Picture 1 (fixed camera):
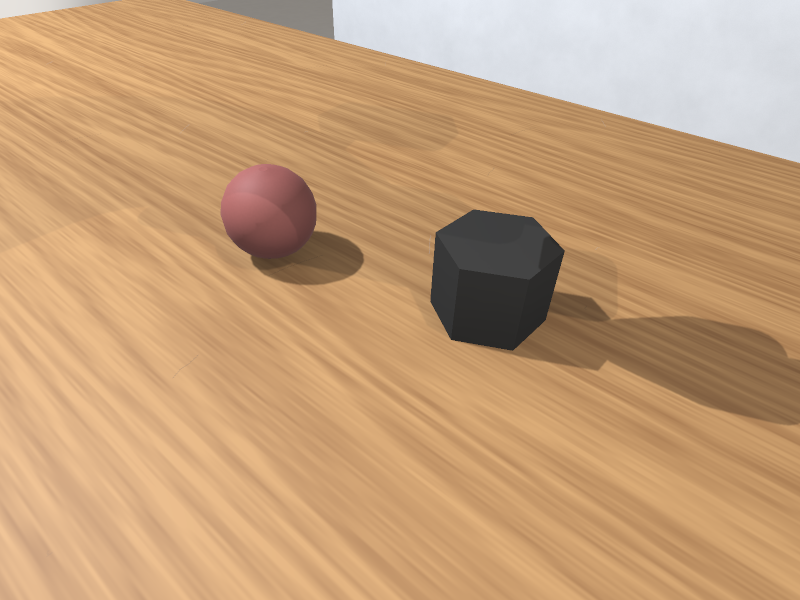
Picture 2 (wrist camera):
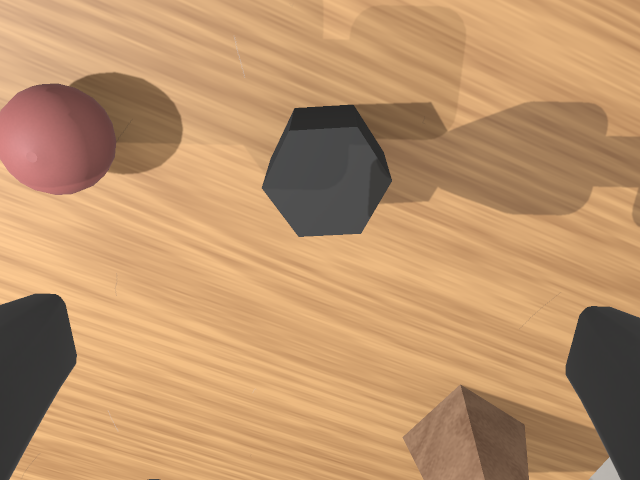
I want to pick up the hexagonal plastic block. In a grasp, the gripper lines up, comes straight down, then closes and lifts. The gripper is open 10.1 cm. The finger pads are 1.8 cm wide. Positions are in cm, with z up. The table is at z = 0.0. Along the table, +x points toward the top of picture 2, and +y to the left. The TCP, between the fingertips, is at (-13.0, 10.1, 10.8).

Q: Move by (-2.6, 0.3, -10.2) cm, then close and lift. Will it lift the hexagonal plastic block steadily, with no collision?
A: No

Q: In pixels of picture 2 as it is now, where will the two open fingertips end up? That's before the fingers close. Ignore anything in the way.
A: (185, 229) and (445, 235)
